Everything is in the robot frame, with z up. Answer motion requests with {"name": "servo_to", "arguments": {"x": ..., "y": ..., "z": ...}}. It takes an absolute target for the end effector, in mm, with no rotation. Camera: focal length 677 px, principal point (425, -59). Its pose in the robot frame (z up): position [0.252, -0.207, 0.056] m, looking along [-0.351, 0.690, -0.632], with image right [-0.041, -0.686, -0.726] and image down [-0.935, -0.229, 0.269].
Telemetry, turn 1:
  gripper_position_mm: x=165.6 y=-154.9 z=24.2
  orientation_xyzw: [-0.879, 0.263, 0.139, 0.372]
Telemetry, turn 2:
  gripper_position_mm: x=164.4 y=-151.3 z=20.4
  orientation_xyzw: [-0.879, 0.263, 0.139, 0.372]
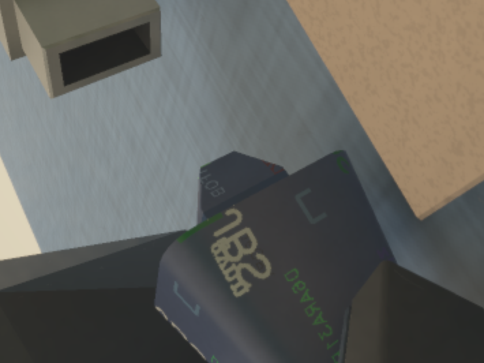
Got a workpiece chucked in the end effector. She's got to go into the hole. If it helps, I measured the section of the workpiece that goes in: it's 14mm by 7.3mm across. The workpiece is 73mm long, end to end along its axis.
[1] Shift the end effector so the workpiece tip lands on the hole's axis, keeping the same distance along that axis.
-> {"name": "servo_to", "arguments": {"x": 172.4, "y": -154.3, "z": 27.6}}
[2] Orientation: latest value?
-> [-0.879, 0.263, 0.139, 0.372]
